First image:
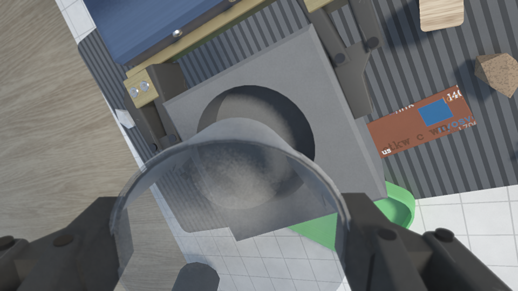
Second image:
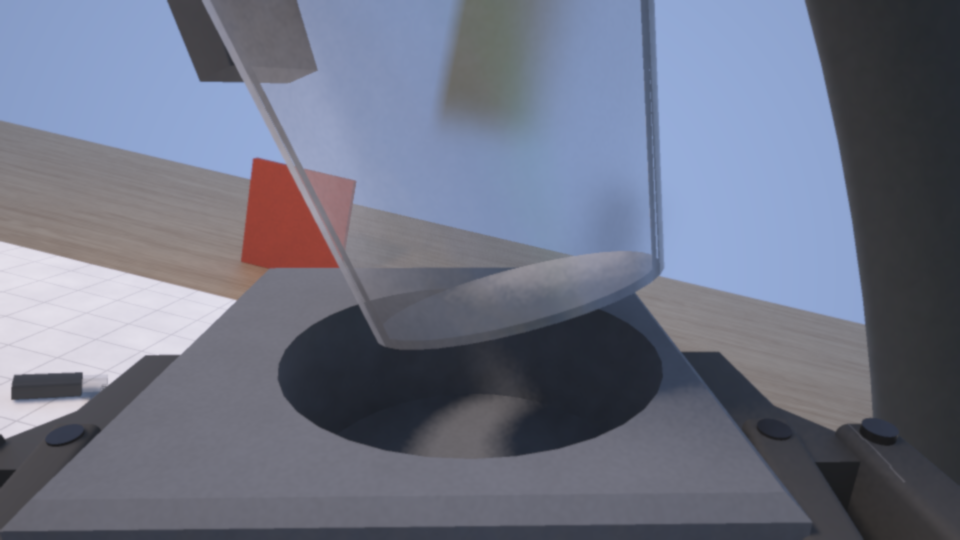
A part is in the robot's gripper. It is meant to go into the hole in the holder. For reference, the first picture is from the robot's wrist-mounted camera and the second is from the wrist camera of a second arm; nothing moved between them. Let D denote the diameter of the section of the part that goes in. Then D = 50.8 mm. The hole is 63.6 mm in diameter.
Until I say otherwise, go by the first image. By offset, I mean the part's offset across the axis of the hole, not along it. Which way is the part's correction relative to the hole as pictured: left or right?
Right

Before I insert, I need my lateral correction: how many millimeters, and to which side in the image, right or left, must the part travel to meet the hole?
5.0 mm, right

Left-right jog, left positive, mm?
-5.0 mm

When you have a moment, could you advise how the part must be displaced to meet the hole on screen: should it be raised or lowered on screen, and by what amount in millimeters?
Raised, 7.9 mm

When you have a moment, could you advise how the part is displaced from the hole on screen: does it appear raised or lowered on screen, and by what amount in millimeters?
Lowered, 7.9 mm

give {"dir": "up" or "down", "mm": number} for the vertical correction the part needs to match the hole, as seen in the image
{"dir": "up", "mm": 7.9}

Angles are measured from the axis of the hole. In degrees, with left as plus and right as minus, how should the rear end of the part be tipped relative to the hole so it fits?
+18°
